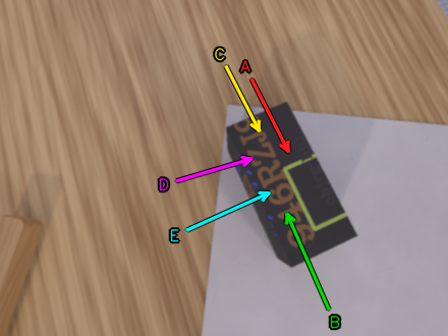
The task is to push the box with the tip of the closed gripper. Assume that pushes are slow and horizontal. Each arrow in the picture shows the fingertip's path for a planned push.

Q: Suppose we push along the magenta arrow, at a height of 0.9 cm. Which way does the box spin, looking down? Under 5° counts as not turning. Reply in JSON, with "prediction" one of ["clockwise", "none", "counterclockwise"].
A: {"prediction": "clockwise"}
